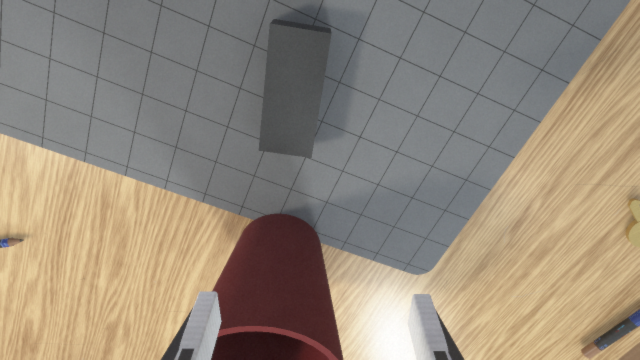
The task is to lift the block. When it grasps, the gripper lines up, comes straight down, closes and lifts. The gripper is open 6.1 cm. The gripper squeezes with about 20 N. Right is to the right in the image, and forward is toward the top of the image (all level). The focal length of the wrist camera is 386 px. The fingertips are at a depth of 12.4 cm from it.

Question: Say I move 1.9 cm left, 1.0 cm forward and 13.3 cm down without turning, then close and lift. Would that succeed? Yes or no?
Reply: Yes

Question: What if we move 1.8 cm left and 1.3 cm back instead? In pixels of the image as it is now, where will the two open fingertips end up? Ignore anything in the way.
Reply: (171, 334) and (352, 336)

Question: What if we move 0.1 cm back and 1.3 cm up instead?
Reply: (209, 345) and (418, 347)

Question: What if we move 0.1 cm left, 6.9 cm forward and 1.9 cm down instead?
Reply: (198, 76) and (417, 79)

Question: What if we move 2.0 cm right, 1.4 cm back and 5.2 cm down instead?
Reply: (293, 242) and (426, 244)

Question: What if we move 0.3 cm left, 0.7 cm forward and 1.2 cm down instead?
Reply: (216, 266) and (395, 268)

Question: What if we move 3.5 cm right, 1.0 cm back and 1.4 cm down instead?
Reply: (327, 297) and (494, 299)
